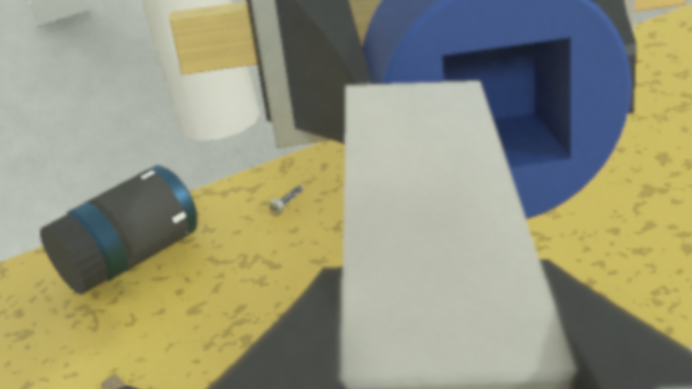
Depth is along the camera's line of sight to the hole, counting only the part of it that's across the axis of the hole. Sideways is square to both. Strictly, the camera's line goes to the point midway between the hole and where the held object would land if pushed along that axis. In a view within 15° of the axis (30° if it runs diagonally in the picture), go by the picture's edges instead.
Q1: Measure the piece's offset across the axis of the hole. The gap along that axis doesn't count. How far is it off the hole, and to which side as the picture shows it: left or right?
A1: 16.3 mm to the left
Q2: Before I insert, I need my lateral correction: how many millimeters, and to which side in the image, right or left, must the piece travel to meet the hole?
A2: 16.3 mm, right
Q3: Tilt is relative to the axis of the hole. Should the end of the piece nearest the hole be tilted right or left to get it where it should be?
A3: left
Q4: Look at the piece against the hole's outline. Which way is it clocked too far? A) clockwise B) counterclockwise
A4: A
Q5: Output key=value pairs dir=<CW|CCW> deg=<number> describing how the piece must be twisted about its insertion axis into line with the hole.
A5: dir=CCW deg=4
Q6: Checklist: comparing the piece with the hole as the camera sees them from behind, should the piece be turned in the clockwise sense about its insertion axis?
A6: No
